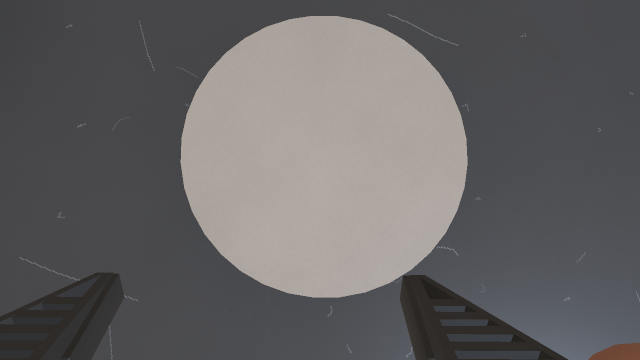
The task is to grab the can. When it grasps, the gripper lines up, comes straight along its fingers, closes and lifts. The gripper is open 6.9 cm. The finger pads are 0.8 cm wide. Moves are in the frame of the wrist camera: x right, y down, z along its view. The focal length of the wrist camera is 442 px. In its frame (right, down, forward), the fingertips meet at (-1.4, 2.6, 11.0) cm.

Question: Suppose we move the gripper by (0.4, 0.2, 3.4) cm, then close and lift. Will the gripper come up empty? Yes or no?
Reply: Yes

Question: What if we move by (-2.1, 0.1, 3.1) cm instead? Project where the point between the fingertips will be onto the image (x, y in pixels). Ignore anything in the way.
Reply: (210, 265)
